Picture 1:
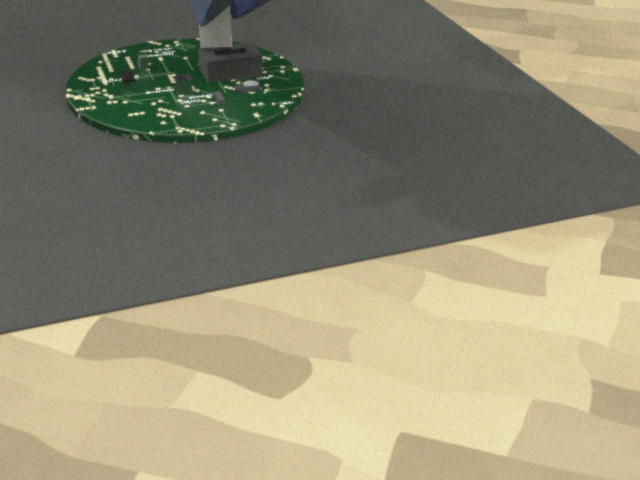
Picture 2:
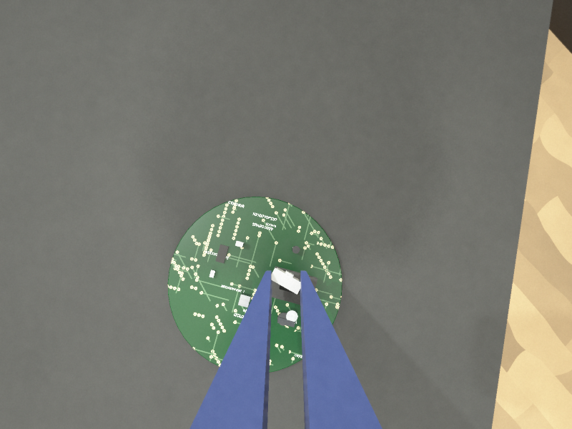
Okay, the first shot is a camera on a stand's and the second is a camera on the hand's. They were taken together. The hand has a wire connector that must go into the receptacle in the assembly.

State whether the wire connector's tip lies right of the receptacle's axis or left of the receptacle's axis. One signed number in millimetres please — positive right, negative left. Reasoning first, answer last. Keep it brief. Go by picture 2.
Tip at [285, 277], receptacle at [292, 287]
Gap along the axis ≈ 1.5 mm
Pushed straight in, it lands at [285, 277]
Its miss has a component of 6.7 px left
Scale that way ≈ 1.91 px/mm
Offset = 6.7 / 1.91 = 3.5 mm
So: -3.5
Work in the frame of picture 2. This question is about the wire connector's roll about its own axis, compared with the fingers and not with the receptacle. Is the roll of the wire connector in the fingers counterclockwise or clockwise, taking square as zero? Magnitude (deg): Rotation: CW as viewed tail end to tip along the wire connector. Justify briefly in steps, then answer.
Across its tip, its midline runs from [274, 271] to [296, 283]
Square in the fingers, that would run from [273, 277] to [298, 277]
So it's rolled about 29° clockwise
So: Clockwise, 29 degrees
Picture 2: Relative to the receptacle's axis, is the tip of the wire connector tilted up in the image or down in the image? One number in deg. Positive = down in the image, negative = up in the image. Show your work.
Tip at [285, 277]
20 mm back along its center line: [286, 281]
If it were straight, that would be at [286, 282]
The difference has a component of 1.5 px up in the image
At about 2.24 px/mm, that's 1.5 / 2.24 = 0.7 mm
Its tail end leans asin(0.7 / 20) = 2° that way, so its tip points down in the image
So: 2
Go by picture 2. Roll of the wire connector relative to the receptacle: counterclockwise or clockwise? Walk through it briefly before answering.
Across its tip, its midline runs from [274, 271] to [296, 283]
Matched to the receptacle, that would run from [273, 274] to [297, 280]
So it's rolled about 14° clockwise
So: Clockwise
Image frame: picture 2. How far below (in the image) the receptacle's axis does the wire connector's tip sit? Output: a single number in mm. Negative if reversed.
-5.2
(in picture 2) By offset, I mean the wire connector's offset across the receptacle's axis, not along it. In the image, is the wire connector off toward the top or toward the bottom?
Top
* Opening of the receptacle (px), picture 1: [230, 51]
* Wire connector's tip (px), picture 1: [216, 45]
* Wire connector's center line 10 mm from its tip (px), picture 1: [215, 22]
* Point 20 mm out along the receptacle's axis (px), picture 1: [229, 5]
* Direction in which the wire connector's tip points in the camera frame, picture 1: [0.00, 0.87, 0.50]
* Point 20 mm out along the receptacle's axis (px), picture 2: [293, 293]
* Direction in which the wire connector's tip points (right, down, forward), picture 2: [0.00, 0.13, 0.99]
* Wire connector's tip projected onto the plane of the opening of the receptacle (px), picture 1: [216, 49]
